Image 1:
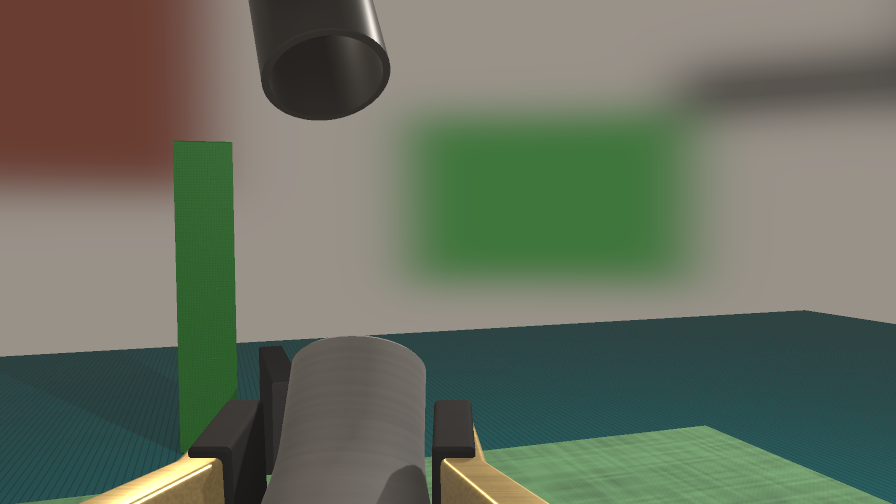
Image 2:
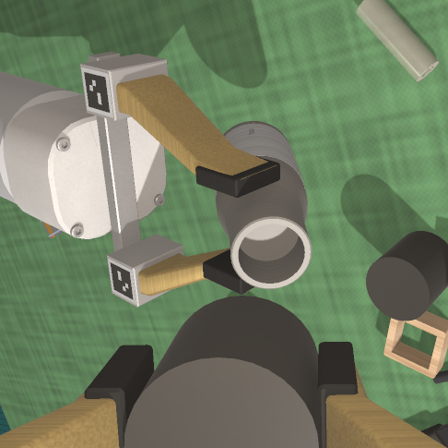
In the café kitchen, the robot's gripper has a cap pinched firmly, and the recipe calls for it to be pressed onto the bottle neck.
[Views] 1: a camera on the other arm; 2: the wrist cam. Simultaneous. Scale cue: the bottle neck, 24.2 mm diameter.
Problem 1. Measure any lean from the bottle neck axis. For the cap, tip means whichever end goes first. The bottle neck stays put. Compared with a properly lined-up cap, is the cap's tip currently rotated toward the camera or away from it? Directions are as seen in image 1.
The tip is rotated 6.3° away from the camera.
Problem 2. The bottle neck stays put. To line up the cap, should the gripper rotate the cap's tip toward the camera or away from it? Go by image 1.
Rotate the tip 6.3° toward the camera.
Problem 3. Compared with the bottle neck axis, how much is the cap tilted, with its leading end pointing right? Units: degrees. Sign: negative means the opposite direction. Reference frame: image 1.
15.3
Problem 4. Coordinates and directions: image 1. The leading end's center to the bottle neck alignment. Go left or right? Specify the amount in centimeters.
Right, 1.32 cm
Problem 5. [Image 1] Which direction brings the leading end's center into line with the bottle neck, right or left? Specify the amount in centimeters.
Right, 1.32 cm
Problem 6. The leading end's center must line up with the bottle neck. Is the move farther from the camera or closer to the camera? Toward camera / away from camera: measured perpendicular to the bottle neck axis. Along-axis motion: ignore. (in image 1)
Farther
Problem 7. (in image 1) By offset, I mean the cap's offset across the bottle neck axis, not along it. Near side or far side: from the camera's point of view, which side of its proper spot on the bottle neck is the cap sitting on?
Near side
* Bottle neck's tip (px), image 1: (359,368)
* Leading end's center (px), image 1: (327,78)
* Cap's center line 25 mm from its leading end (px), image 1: (310,2)
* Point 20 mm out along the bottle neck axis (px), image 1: (367,279)
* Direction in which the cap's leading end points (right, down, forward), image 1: [0.24, 0.85, -0.47]
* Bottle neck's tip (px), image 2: (271,254)
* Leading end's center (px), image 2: (244,367)
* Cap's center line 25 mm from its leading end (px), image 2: (226,431)
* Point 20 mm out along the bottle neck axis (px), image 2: (278,288)
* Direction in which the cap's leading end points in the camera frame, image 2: [0.00, -0.18, 0.98]
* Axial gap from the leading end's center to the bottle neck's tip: 6.81 cm
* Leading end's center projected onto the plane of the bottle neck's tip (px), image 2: (232,221)
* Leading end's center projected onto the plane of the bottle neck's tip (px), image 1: (286,336)
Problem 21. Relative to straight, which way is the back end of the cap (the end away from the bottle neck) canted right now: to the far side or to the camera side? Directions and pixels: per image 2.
Camera side
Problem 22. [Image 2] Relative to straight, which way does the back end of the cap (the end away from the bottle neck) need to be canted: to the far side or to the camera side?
Far side
